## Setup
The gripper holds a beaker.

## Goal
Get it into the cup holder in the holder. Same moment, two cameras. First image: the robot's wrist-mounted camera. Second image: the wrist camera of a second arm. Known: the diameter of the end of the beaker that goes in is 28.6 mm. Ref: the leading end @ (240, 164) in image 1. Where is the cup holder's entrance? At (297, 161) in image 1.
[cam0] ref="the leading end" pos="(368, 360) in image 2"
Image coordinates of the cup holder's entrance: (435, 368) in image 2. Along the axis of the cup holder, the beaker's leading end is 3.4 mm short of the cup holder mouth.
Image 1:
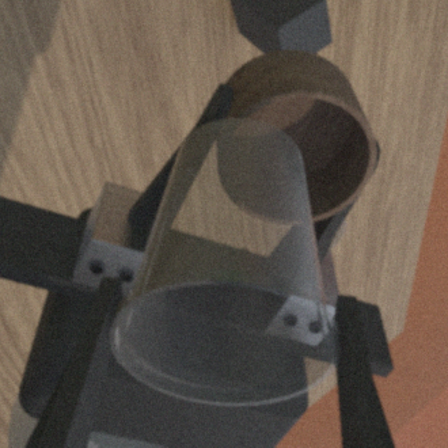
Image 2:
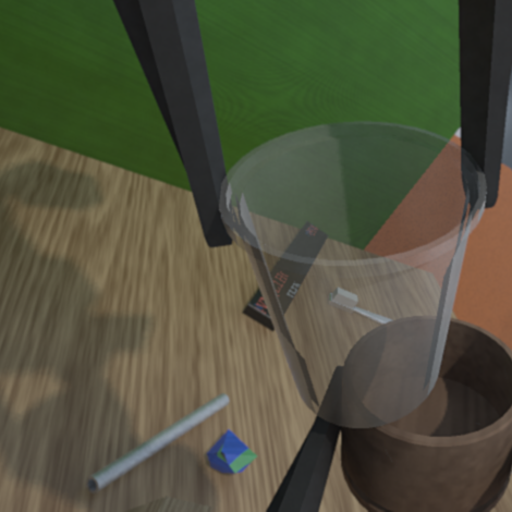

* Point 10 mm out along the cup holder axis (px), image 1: (304, 188)
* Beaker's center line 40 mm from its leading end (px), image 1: (226, 332)
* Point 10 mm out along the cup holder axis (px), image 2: (439, 328)
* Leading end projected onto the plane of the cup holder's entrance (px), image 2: (367, 373)
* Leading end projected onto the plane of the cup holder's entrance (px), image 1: (239, 156)

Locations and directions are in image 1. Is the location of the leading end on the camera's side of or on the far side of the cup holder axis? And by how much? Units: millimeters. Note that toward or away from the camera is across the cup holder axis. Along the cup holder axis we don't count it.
Camera's side, 4 mm

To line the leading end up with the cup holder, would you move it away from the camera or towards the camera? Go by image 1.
Away

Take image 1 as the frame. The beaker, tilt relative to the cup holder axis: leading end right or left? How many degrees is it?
Right, 9 deg

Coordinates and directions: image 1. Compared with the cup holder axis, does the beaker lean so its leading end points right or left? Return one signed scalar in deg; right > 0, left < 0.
+9

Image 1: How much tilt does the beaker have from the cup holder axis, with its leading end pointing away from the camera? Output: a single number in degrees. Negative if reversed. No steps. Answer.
-10
